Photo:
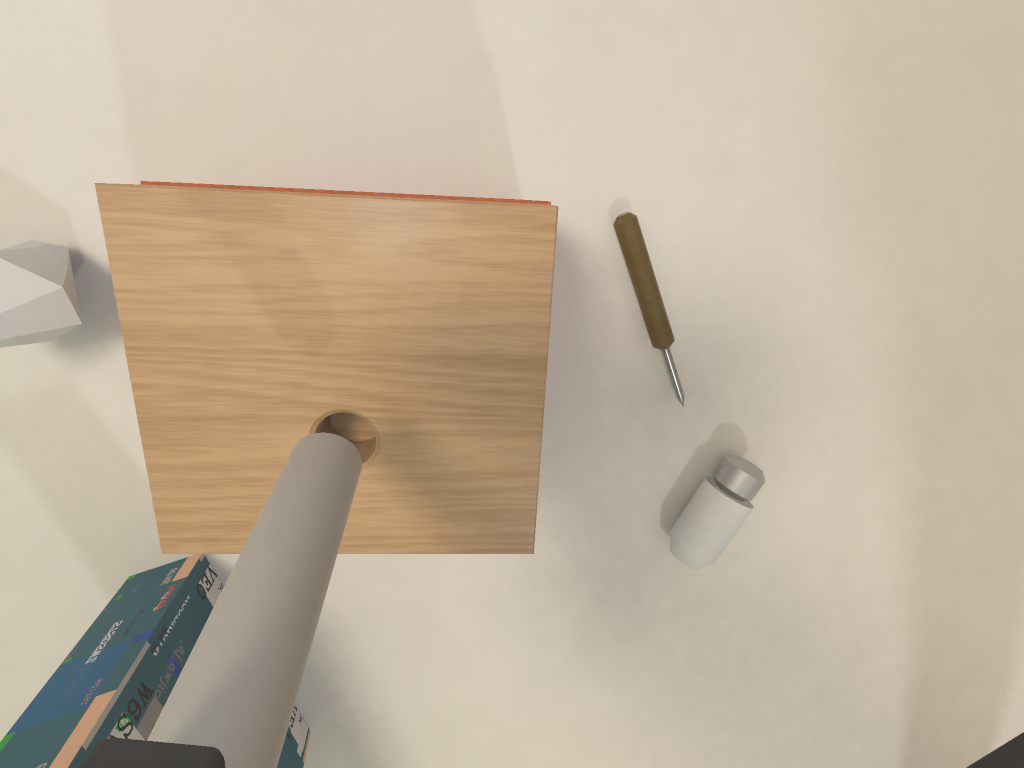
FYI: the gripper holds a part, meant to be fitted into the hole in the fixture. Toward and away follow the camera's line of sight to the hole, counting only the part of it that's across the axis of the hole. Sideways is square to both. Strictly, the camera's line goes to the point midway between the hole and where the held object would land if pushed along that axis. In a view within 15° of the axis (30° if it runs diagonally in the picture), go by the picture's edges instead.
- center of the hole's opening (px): [344, 442]
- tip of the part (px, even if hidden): [328, 458]
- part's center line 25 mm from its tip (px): [293, 547]
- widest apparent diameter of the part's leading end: 57 px
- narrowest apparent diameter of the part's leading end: 45 px
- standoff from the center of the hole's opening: 24.6 mm
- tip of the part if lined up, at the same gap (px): [317, 493]
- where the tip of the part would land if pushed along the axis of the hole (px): [353, 412]
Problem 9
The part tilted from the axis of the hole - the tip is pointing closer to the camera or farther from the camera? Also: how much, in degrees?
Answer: 6.7 degrees closer
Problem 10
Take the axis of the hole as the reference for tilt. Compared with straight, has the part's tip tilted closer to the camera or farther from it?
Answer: Closer to the camera.
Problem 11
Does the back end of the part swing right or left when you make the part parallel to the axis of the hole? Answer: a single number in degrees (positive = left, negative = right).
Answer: 4.5
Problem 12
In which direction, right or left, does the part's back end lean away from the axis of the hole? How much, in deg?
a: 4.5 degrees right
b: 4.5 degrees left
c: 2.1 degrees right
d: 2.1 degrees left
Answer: a
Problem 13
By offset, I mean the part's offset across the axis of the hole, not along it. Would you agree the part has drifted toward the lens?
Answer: Yes
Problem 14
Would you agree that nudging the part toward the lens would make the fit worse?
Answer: Yes
